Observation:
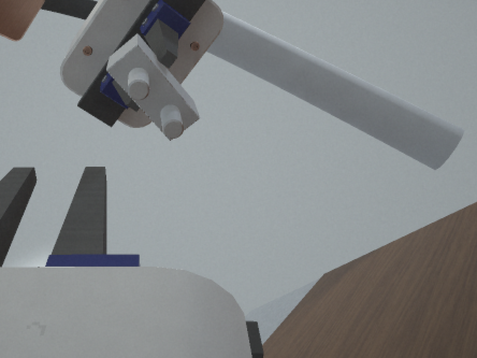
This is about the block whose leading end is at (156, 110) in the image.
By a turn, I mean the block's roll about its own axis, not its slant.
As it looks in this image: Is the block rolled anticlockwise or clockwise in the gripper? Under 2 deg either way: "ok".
clockwise
